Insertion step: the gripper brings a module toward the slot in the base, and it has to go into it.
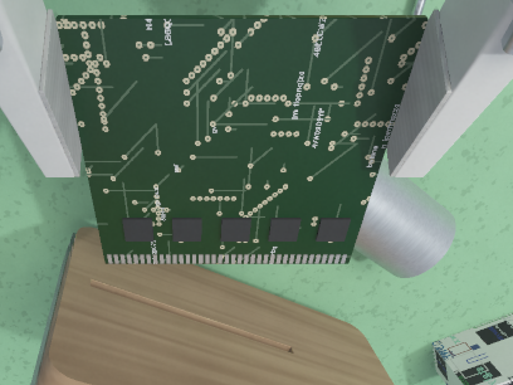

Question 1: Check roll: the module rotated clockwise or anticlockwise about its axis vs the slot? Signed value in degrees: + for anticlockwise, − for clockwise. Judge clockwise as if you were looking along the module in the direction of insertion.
-2.5
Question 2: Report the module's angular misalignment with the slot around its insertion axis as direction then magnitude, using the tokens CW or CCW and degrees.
CW 2.5
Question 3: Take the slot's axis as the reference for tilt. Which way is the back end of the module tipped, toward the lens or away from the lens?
Toward the lens
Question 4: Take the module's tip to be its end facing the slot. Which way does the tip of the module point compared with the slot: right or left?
Right
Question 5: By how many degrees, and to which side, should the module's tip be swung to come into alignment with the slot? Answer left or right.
19.0 degrees, left
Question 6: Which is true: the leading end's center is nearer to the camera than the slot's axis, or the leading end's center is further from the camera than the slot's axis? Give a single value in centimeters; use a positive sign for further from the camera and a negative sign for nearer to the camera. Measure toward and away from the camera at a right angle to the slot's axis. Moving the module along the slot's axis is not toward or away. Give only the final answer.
-0.51
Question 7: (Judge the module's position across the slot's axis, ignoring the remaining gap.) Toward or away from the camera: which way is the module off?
Toward the camera
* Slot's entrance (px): (199, 318)
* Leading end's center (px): (226, 262)
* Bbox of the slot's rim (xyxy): [90, 279, 293, 353]
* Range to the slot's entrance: 16.7 cm
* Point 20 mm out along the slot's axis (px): (225, 272)
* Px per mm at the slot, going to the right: 2.9
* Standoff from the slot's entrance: 2.53 cm
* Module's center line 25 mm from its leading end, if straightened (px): (267, 191)
